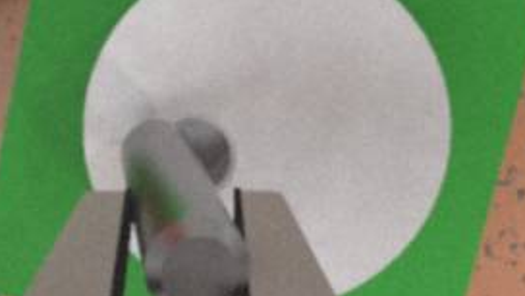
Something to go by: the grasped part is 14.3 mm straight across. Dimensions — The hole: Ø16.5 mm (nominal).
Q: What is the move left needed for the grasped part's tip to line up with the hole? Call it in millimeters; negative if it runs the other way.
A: -7.1

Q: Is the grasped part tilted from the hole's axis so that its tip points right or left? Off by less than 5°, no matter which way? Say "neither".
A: left

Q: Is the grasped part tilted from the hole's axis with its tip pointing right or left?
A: left

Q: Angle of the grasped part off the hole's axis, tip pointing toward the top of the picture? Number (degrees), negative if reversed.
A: 1

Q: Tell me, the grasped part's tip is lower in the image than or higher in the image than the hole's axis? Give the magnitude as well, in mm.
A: higher, 3.1 mm

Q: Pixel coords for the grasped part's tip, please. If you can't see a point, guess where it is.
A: (155, 152)

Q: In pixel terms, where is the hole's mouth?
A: (191, 157)

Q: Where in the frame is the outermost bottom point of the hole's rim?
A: (191, 196)

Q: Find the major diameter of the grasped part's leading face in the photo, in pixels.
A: 51 px

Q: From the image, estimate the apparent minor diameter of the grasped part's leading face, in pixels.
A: 49 px

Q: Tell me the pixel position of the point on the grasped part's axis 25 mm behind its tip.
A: (168, 188)

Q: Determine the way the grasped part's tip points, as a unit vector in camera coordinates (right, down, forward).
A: [-0.12, -0.13, 0.98]

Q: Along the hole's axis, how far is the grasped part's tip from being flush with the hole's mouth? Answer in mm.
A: Hard to tell from nearly end-on: about 0 to 19 mm. A side view would help.

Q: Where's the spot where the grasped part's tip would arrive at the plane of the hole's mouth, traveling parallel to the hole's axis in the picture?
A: (158, 143)
